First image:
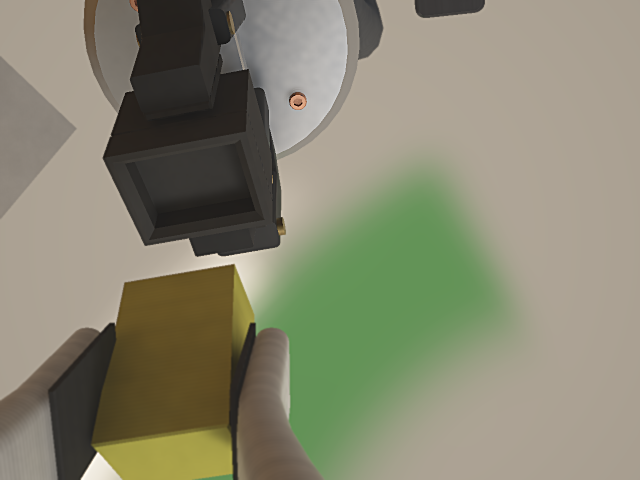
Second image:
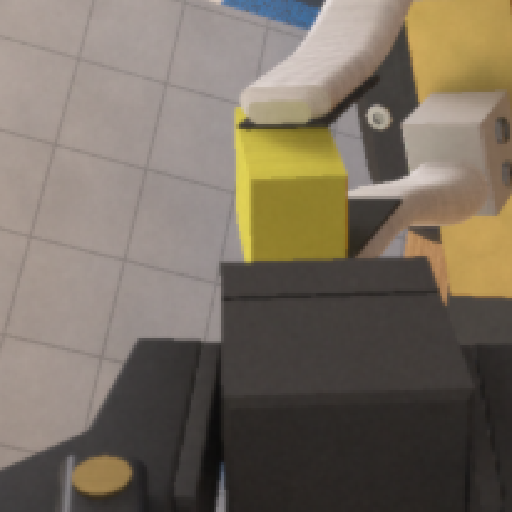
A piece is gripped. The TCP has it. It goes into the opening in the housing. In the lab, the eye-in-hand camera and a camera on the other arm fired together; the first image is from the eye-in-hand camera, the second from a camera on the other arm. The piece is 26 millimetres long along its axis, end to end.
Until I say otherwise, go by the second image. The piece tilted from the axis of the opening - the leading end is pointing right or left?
right

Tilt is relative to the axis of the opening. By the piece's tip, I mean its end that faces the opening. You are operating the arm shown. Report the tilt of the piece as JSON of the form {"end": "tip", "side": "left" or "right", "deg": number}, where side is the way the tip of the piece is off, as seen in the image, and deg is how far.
{"end": "tip", "side": "right", "deg": 3}

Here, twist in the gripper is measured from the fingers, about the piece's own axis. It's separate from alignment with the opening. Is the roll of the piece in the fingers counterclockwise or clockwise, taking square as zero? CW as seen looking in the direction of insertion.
counterclockwise

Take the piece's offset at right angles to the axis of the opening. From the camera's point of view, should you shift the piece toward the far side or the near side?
The far side

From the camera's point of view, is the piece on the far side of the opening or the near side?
The near side

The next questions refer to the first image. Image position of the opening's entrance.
(192, 192)

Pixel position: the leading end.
(192, 297)

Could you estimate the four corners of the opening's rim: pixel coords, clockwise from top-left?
(123, 168), (234, 147), (255, 215), (153, 233)

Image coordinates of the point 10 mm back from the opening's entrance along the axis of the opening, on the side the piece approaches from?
(186, 228)

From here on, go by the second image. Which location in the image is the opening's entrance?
(324, 372)

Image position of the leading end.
(299, 240)

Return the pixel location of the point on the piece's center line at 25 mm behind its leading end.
(278, 161)

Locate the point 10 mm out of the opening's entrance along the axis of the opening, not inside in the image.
(316, 321)

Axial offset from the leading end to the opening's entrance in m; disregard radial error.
0.0256 m

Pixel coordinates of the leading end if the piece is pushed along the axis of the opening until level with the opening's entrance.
(315, 354)

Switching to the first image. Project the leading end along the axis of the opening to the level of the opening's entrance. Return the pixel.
(204, 194)

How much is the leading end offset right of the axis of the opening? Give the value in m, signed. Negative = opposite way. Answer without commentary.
+0.0022

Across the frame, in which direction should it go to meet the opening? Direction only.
left
